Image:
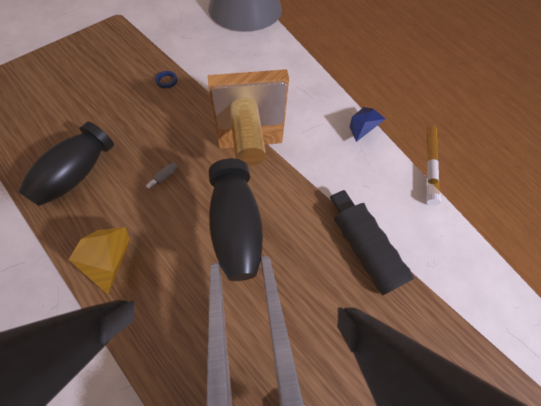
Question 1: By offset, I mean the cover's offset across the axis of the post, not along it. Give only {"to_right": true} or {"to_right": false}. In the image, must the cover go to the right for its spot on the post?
{"to_right": true}
